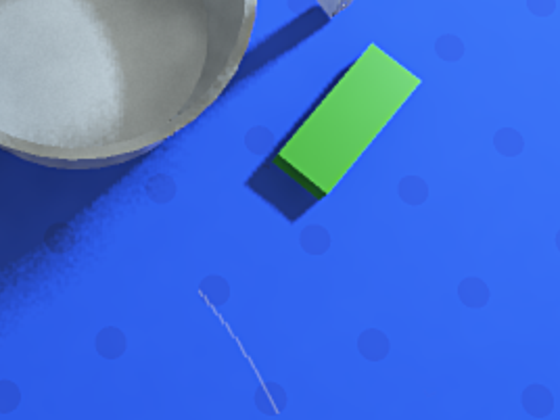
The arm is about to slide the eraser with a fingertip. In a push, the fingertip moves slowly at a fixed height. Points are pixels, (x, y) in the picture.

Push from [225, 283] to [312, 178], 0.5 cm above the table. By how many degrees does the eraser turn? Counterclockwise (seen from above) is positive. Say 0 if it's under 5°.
0
